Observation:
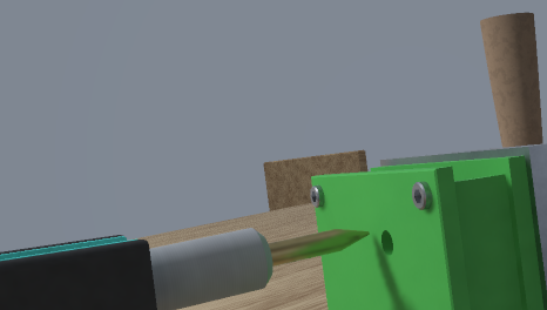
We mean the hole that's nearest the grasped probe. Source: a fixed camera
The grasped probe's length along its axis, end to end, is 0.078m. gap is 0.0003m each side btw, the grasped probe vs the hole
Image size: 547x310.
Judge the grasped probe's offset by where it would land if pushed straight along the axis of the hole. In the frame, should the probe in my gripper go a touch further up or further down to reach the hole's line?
down
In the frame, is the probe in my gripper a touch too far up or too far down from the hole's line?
up
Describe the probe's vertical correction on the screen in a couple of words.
Move it down
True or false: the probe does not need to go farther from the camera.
True
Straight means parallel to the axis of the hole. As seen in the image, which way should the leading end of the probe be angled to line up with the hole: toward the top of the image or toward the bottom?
bottom
